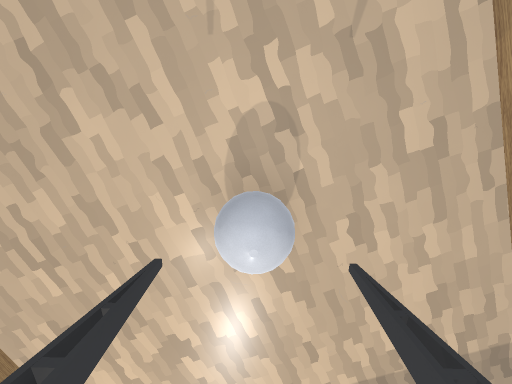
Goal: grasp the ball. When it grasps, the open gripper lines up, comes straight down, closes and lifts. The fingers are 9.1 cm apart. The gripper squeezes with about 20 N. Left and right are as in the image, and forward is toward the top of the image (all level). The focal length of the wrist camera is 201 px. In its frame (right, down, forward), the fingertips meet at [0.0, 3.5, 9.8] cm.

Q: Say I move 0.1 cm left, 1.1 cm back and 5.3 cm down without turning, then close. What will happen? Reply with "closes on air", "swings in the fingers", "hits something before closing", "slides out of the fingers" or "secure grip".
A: secure grip
